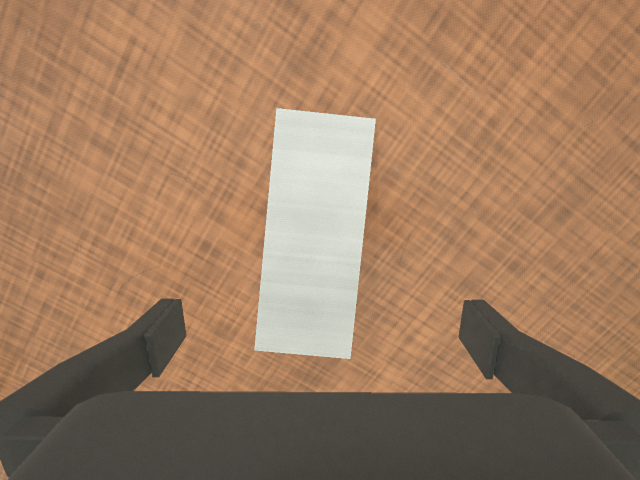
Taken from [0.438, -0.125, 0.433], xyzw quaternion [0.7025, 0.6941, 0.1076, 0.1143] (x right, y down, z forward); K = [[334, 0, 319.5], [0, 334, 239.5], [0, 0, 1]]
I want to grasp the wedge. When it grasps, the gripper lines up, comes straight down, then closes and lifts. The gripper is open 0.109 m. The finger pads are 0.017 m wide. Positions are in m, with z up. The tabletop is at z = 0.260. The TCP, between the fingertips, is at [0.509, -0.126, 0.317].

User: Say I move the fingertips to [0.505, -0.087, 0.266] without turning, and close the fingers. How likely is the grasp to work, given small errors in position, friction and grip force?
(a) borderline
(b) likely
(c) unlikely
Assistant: c
